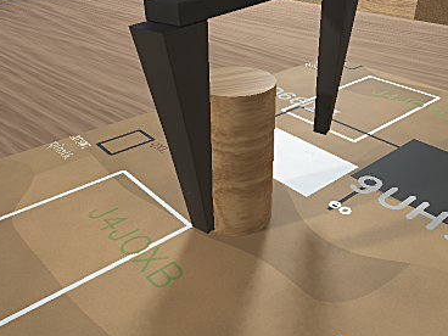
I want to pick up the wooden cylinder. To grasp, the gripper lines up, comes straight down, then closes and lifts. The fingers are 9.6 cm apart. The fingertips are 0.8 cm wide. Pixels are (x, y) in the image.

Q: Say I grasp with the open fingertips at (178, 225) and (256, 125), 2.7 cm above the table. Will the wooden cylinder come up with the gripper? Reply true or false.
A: true
